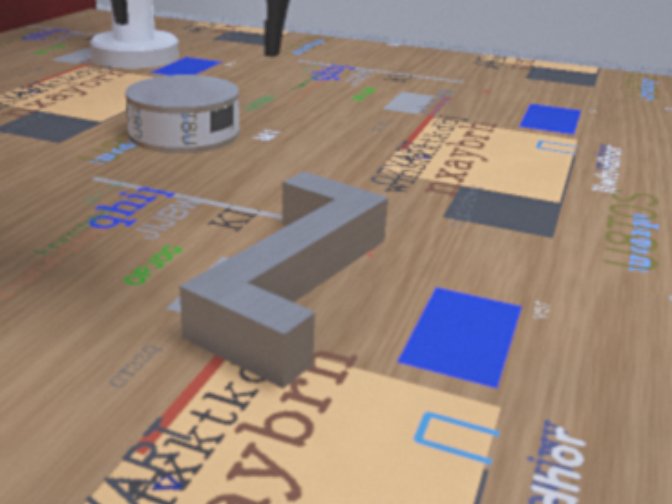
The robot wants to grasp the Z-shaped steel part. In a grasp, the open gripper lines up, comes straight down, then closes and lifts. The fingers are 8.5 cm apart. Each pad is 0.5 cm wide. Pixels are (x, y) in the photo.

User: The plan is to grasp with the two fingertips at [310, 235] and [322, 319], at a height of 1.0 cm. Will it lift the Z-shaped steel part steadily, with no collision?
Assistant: No
